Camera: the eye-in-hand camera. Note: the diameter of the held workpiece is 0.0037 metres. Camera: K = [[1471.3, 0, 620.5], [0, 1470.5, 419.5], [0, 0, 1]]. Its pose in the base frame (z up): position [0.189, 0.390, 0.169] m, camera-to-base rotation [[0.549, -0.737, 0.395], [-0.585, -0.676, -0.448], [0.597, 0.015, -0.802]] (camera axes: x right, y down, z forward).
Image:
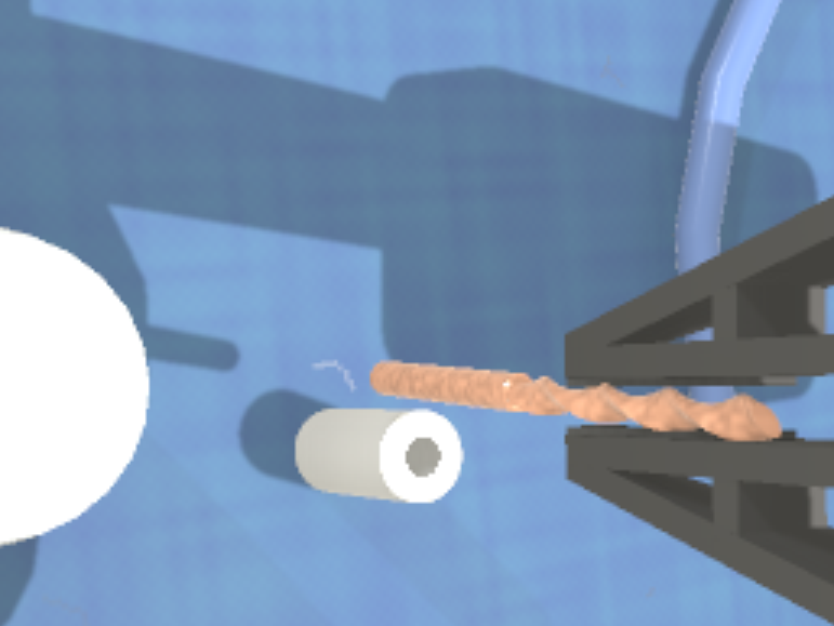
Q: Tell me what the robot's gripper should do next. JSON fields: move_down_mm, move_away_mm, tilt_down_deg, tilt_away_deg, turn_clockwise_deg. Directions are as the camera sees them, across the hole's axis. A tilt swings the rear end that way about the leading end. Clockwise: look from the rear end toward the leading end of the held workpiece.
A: {"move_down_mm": 8.6, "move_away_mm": 6.4, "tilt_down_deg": -3, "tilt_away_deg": 0, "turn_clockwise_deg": 0}
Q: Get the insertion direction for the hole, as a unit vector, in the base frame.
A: [0.00, 0.00, -1.00]
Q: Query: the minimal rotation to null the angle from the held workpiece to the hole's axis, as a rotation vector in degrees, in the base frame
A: [-2, 3, 0]
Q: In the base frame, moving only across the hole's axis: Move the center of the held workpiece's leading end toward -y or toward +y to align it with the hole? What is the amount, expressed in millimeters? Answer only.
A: 10.5 mm -y
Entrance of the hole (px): [423, 456]
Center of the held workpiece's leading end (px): [383, 377]
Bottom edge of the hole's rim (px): [422, 477]
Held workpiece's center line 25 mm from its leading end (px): [504, 391]
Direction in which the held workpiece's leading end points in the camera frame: [-0.59, -0.07, 0.81]
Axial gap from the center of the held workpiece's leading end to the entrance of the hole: 2.2 mm
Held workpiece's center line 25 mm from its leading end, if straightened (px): [506, 375]
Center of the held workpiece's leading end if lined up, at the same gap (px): [432, 457]
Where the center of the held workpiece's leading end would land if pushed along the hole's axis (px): [374, 378]
